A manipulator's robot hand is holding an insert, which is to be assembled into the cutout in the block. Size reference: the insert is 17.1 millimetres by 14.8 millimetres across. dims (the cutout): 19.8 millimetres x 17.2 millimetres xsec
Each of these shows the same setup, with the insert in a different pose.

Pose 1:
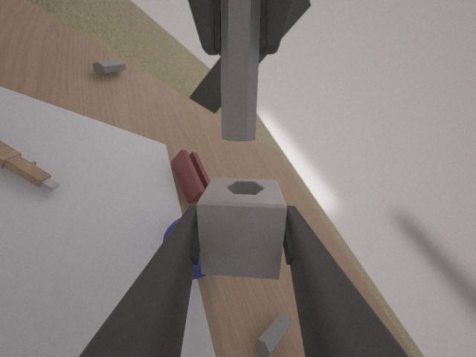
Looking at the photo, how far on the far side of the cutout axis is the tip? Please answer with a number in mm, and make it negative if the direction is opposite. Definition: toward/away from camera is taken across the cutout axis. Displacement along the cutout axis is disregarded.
+3.9
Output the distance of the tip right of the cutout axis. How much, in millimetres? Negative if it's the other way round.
-4.1
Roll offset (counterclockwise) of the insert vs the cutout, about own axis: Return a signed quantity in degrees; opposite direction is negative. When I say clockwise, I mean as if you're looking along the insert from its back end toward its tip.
0
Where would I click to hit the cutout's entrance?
[245, 186]
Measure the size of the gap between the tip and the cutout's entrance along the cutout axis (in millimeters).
24.0

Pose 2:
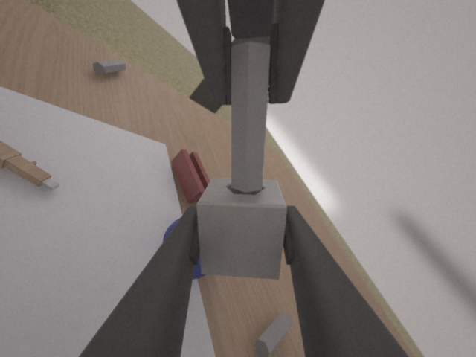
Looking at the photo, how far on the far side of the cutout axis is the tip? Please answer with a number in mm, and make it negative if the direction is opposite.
-3.7
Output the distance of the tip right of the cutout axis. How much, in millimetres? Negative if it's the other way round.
+1.1
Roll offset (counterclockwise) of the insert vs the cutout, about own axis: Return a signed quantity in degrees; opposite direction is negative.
+24
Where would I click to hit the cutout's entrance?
[245, 186]
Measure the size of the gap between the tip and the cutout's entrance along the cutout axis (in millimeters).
1.9

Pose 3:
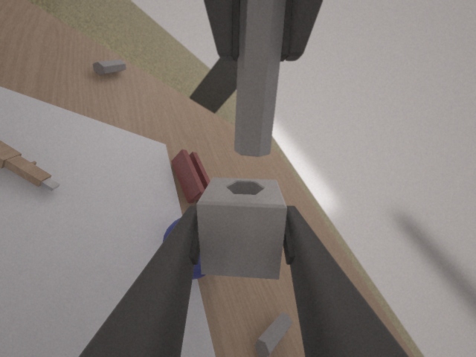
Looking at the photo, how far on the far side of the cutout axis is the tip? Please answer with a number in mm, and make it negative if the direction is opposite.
-4.5
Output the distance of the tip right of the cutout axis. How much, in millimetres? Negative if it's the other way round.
+2.7
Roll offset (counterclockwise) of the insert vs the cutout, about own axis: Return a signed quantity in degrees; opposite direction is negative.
-8
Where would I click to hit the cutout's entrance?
[245, 186]
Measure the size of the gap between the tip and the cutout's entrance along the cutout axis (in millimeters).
19.2

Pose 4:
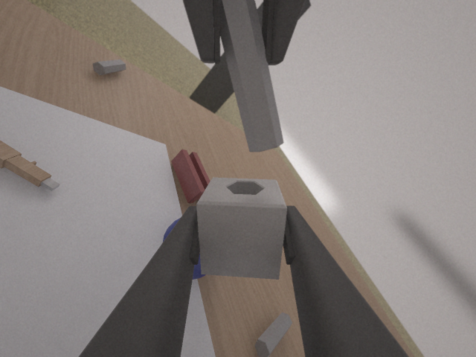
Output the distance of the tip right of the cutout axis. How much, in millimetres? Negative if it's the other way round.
+9.9
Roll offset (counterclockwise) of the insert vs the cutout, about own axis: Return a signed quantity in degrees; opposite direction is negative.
0
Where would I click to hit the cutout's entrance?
[245, 186]
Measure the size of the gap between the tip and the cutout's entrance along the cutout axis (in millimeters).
20.8
